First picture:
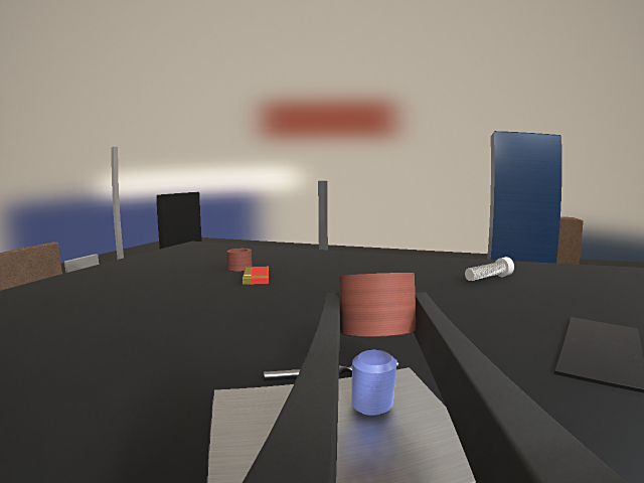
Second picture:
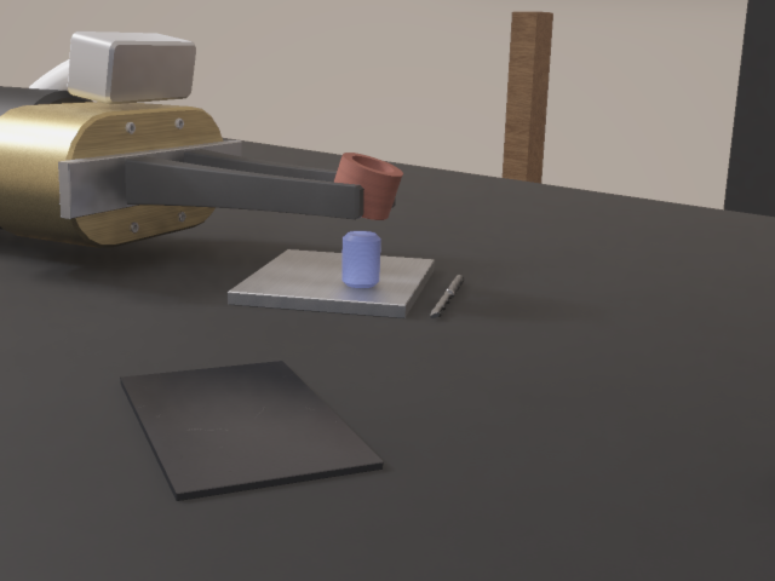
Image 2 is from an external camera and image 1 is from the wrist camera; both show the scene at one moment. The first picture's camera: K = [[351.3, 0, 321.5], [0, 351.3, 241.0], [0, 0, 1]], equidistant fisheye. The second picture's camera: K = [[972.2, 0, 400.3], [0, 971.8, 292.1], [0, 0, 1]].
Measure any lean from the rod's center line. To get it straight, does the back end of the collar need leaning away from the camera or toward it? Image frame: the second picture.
Away from the camera

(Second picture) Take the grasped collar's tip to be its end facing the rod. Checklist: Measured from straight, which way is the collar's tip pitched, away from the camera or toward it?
The tip is pitched 6° away from the camera.

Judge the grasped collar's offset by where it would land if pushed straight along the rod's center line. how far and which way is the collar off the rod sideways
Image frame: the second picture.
2 mm left

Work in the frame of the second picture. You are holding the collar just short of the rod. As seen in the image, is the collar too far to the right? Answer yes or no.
No

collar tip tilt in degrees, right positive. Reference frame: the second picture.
-16
